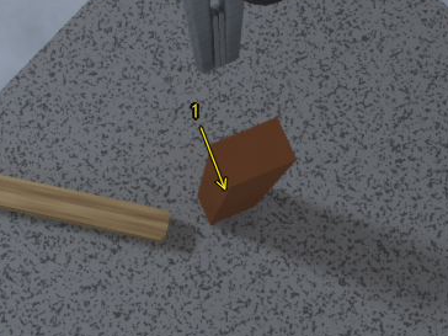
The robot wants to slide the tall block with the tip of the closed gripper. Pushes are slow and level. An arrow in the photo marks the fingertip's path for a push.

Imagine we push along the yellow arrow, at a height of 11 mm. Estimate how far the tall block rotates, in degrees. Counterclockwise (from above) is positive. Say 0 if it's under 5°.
0
